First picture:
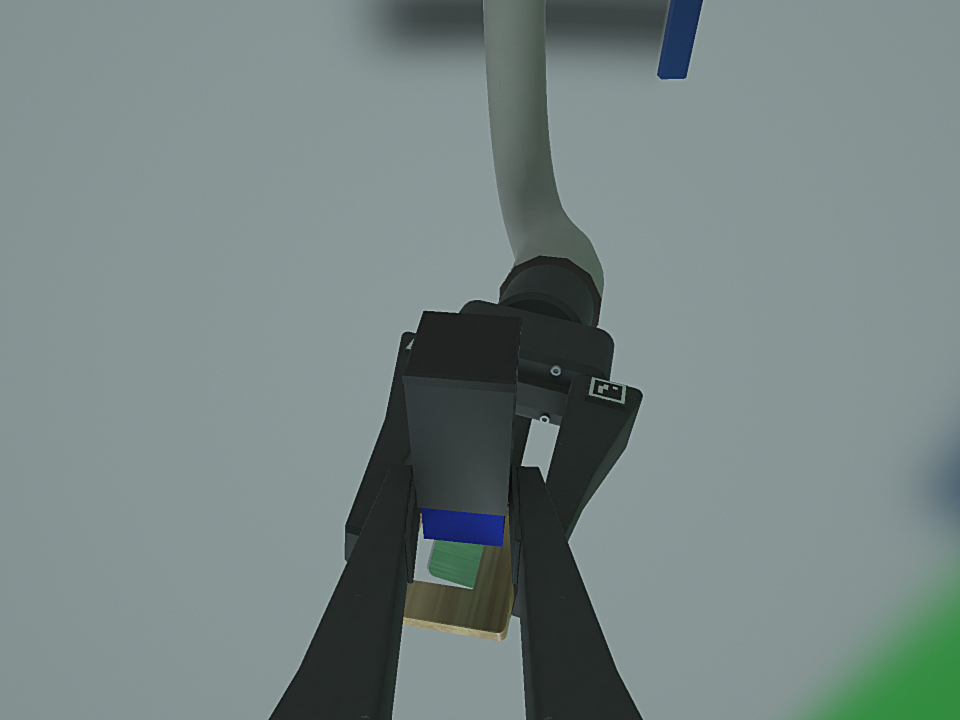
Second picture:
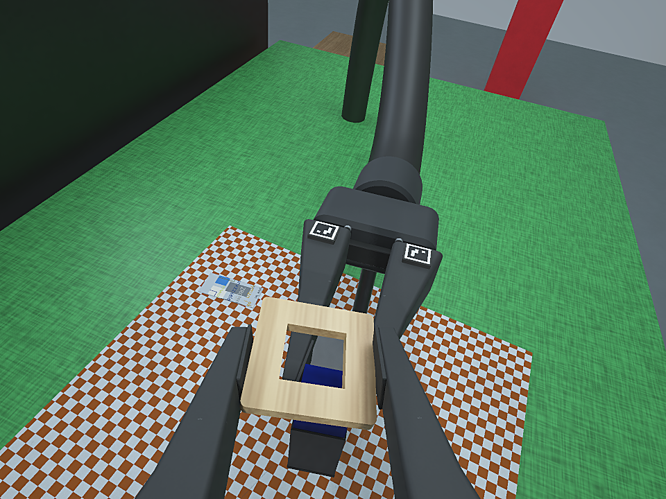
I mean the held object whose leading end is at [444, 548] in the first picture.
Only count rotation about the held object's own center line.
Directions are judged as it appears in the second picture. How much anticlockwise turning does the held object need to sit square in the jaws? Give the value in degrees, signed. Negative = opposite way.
4
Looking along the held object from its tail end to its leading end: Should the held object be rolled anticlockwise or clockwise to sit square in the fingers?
Anticlockwise
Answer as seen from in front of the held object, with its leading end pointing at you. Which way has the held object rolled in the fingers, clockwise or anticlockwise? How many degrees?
Anticlockwise, 4°
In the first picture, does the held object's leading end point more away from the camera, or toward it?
Toward
